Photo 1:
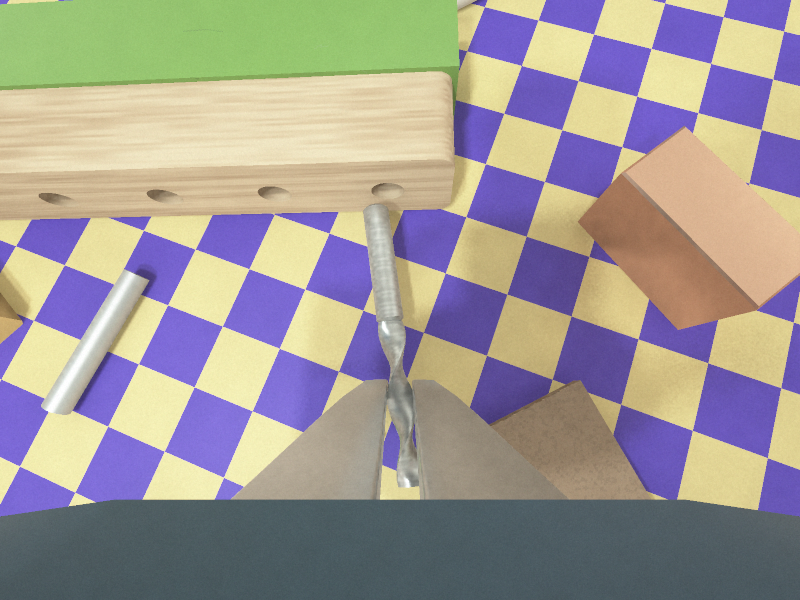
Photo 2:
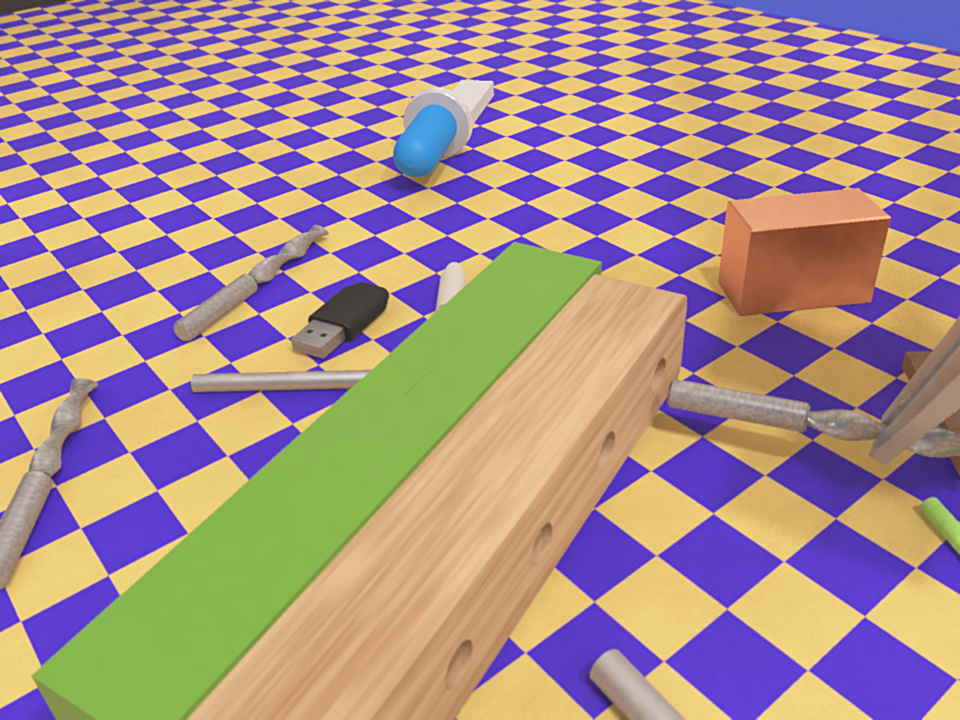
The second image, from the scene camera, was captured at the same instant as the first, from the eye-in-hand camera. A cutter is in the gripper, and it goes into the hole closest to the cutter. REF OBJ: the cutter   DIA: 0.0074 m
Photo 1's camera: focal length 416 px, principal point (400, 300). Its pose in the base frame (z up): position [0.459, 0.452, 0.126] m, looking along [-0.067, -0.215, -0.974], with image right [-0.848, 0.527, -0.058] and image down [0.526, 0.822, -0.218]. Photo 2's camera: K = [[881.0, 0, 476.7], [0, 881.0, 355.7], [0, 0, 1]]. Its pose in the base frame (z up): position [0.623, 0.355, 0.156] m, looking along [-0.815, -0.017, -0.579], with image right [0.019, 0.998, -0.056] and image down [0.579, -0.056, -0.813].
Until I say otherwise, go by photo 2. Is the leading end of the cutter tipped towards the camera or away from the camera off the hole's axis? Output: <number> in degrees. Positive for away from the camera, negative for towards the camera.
-6
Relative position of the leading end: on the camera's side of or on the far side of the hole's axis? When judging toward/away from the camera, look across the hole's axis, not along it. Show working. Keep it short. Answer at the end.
Photo 2: leading end at (669, 392), hole at (658, 374)
Photo 1: leading end at (375, 208), hole at (387, 191)
Let g be the gap along the axis, d the offset away from photo 2's camera, and s the offset downward in photo 2
s ≈ 3.7 mm
In photo 2 it looks 3.9 mm out along the axis: 0.97 g + 0.26 d = 3.9
In photo 1 it looks -3.6 mm across the axis (right is positive): 0.84 d - 0.55 s = -3.6
Solving: g = 4.5 mm, d = -1.9 mm
So: Camera's side
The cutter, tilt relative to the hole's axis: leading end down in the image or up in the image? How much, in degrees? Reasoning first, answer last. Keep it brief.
Leading end at (669, 392)
50 mm back along its center line: (877, 431)
If it were straight, that would be at (872, 451)
The difference has a component of 20.8 px up in the image
At about 4.21 px/mm, that's 20.8 / 4.21 = 4.9 mm
Its rear end leans asin(4.9 / 50) = 6° that way, so its leading end points down in the image
So: Down, 6°
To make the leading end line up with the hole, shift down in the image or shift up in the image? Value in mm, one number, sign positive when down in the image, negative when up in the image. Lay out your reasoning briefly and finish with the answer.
Leading end at (669, 392), hole at (658, 374)
Gap along the axis ≈ 4.5 mm
Pushed straight in, it lands at (653, 387)
Its miss has a component of 14.0 px down in the image
Scale that way ≈ 3.8 px/mm
Offset = 14.0 / 3.8 = 3.7 mm
So: -3.7
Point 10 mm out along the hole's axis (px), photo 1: (387, 223)
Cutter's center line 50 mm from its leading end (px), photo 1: (398, 380)
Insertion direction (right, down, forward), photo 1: [0.00, -0.98, 0.22]
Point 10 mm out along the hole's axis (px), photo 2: (695, 385)
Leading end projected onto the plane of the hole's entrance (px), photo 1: (375, 194)
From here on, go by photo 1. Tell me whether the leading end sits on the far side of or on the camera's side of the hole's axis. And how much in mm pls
Far side, 2.1 mm
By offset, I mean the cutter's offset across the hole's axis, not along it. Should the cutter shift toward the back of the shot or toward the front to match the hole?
Toward the front
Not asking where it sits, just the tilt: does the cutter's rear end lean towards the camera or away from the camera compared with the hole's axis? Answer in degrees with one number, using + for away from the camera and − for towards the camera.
-2
